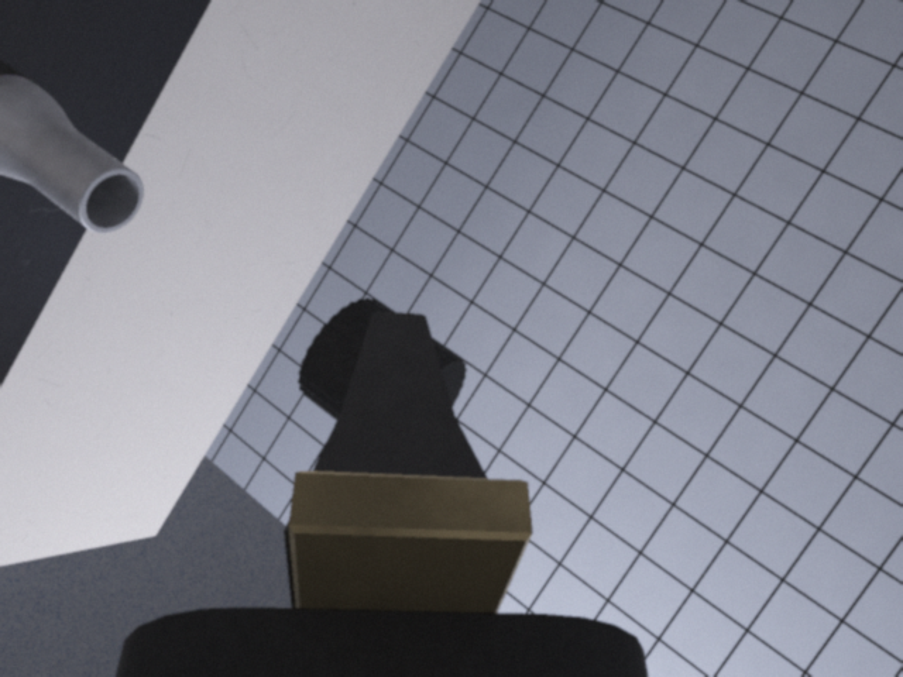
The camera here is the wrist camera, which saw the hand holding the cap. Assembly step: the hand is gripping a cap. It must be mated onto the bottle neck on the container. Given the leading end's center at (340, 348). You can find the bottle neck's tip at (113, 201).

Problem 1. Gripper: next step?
Shift the cap 3.4 mm toward the bottom of the picture and 2.0 mm to the near side. Then slide it straight on.
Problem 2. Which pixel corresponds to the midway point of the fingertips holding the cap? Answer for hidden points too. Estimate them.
(394, 362)
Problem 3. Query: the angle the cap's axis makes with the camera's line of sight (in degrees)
64
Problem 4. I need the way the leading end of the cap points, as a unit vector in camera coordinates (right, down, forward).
[-0.78, -0.53, 0.34]
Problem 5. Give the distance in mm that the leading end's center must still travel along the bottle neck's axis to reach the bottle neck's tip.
61.1 mm
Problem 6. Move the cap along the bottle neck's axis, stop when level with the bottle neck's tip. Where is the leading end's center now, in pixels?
(129, 193)
